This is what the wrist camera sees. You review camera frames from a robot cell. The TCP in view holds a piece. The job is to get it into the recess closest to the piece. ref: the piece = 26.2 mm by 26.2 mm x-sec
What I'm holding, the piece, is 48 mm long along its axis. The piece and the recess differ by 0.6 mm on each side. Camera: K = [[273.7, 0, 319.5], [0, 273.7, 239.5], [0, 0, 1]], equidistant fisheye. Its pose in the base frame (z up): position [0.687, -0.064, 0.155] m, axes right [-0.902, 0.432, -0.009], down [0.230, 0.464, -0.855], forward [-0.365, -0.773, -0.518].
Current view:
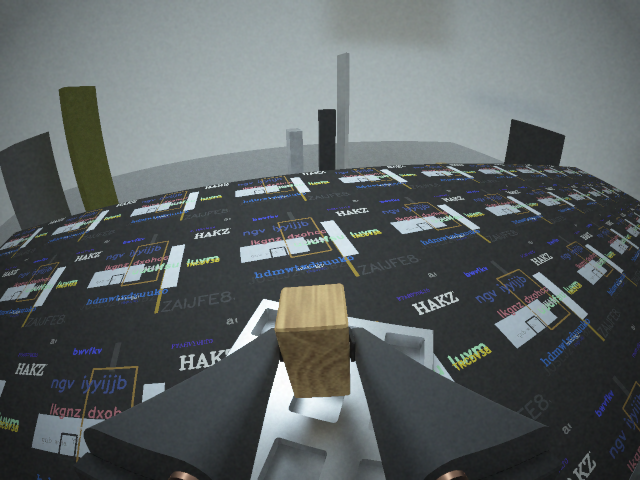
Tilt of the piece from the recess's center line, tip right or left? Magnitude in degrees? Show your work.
Tip at x=322, y=376
30 mm back along its center line: x=316, y=336
If it were straight, that would be at x=322, y=340
The difference has a component of 5.9 px left
At about 2.41 px/mm, that's 5.9 / 2.41 = 2.4 mm
Its upper end leans asin(2.4 / 30) = 5° that way, so its tip points right
Answer: Right, 5 degrees
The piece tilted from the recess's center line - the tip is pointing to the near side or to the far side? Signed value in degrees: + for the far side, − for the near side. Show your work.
If it were straight, the piece would be seen about 30° from end-on
It's seen about 35° from end-on
Its upper end leans 35 - 30 = 5° to the far side, so its tip points to the near side
Answer: -5
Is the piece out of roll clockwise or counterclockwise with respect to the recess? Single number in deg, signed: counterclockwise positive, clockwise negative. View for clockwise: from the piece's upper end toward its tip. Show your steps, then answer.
Across its tip, its midline runs from x=297, y=377 to x=347, y=374
Matched to the recess, that would run from x=299, y=371 to x=346, y=380
So it's rolled about 17° counterclockwise
Answer: 17
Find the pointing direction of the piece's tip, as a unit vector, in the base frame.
[-0.04, 0.11, -0.99]
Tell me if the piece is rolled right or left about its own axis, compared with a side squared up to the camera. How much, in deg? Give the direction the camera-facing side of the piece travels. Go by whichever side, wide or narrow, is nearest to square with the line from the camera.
Left, 6 degrees
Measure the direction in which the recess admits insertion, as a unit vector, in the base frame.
[0.00, 0.00, -1.00]
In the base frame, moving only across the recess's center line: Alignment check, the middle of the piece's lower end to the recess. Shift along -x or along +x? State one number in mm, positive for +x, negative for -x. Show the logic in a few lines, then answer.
Move right ≈ -2.0 mm, along [-0.91, 0.42, 0.00]
Move to the far side ≈ -0.9 mm, along [-0.42, -0.91, 0.00]
x: -2.0 × -0.91 + -0.9 × -0.42 = 2.2 mm
Answer: 2.2
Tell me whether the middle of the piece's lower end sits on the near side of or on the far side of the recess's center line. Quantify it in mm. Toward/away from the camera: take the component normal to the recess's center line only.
Far side, 0.9 mm
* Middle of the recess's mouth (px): x=318, y=396
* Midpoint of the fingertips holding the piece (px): x=317, y=336
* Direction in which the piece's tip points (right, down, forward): [0.09, 0.89, 0.45]
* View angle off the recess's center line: 26 degrees
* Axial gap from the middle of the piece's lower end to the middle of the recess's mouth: 22.1 mm
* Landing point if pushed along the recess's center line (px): x=322, y=395
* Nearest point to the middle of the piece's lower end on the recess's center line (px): x=318, y=377
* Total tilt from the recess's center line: 7 degrees
